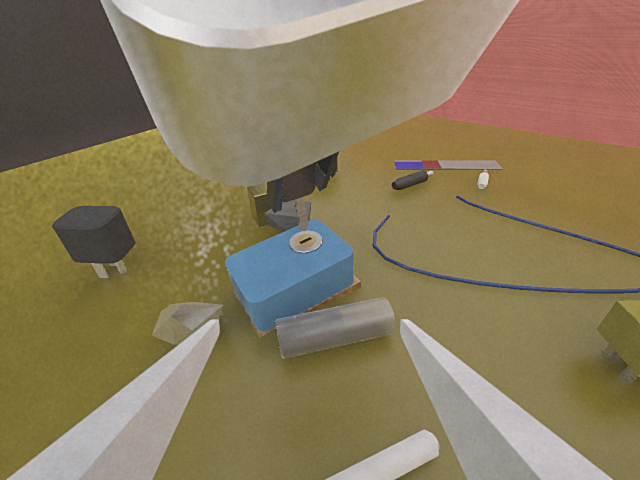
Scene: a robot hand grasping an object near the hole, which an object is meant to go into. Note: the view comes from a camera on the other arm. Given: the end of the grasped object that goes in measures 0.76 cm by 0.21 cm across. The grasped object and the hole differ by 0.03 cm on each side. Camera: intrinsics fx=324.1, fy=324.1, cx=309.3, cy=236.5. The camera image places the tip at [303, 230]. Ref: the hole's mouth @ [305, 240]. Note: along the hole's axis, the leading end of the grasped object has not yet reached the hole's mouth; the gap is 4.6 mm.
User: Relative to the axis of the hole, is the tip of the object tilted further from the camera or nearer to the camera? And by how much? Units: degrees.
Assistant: nearer, 15.3°
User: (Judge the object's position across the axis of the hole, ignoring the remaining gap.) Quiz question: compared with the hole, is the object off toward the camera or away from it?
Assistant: Away from it
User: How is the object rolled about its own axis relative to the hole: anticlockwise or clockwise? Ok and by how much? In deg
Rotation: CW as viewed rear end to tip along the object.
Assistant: Unclear from this view: probably between 21.0° clockwise and 11.0° anticlockwise. I'd look again from closer, or from another side.
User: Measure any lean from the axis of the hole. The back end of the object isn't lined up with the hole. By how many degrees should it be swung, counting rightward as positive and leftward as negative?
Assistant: +2.2°
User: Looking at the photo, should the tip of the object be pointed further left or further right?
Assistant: It should be pointed further left.
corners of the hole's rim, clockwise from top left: [298, 242], [310, 237], [312, 239], [301, 244]
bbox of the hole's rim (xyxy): [298, 237, 312, 244]
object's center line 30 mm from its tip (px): [294, 184]
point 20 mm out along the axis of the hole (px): [301, 214]
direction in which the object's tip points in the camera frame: [0.18, 0.91, 0.38]
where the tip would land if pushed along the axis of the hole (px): [304, 236]
